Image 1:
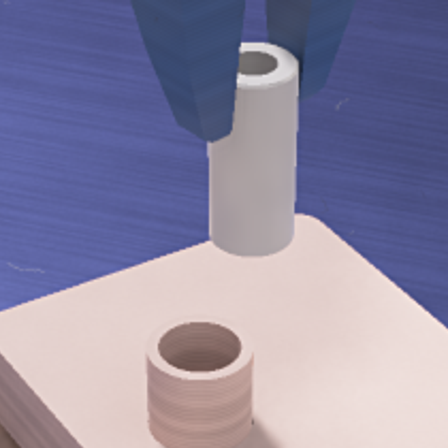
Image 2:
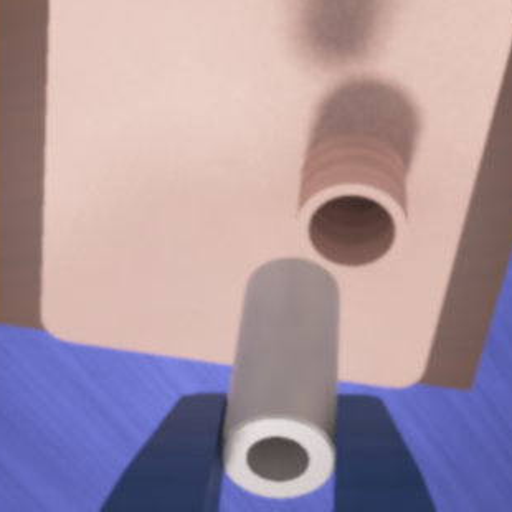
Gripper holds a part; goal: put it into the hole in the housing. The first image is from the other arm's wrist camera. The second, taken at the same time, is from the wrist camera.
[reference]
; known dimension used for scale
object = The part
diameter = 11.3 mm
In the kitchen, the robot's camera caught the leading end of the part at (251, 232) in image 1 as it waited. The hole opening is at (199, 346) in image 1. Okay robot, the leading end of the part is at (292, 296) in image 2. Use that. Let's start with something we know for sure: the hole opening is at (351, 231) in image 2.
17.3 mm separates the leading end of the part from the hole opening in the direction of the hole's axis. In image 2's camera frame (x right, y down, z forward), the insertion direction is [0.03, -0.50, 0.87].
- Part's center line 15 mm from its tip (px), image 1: (252, 134)
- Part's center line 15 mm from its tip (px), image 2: (284, 386)
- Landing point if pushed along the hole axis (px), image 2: (301, 212)

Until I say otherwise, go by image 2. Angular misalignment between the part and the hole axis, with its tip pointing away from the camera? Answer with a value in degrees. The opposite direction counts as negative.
0
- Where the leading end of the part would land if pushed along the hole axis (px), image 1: (249, 337)

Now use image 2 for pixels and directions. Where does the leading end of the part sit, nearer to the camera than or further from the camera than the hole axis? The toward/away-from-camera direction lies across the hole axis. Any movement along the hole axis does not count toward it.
Nearer

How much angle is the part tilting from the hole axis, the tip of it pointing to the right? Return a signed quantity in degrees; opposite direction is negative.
-1
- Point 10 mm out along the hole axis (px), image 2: (350, 278)
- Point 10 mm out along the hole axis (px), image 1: (199, 287)

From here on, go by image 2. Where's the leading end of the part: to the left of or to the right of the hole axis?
Left

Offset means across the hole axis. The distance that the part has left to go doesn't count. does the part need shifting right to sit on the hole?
yes
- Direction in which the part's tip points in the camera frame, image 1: [-0.01, 0.73, 0.68]

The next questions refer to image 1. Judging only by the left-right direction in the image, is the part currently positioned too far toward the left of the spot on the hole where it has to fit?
No
